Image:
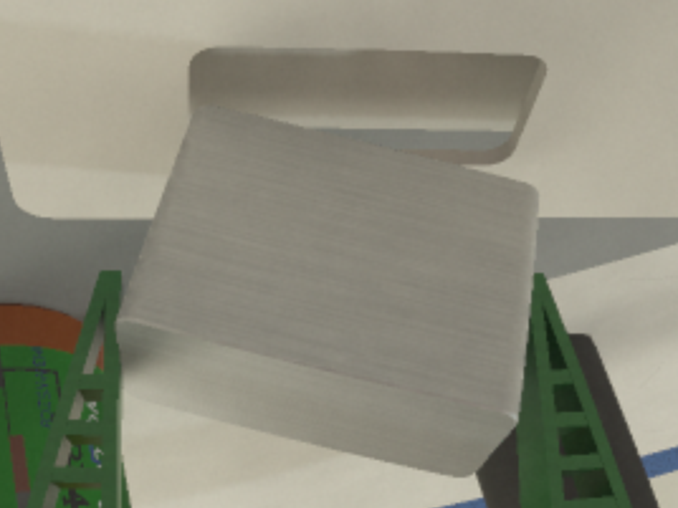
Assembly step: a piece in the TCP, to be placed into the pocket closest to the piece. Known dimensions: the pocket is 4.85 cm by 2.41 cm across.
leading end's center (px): [356, 192]
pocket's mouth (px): [364, 110]
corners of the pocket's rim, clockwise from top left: [188, 46], [553, 56], [508, 165], [188, 163]
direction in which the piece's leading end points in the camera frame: [0.23, -0.79, 0.57]
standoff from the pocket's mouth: 10 mm
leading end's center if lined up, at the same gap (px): [373, 167]
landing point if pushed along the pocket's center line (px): [349, 136]
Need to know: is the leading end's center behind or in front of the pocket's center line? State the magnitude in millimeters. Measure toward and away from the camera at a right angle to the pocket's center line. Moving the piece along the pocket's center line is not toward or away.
5 mm behind
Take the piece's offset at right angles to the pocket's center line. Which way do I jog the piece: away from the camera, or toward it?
toward
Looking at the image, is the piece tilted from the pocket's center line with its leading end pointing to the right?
yes
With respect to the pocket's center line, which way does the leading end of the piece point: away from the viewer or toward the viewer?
away
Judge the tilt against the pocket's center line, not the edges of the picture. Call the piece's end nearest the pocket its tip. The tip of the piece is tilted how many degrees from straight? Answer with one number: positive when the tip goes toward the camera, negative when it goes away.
-4°
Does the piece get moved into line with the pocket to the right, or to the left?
right
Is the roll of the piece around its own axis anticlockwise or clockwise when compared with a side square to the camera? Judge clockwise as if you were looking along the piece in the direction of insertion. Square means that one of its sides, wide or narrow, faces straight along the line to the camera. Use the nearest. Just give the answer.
clockwise
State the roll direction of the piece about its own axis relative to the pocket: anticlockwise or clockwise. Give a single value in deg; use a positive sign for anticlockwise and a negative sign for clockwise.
-1
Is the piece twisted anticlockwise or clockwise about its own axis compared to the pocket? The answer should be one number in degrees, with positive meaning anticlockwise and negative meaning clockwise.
-1
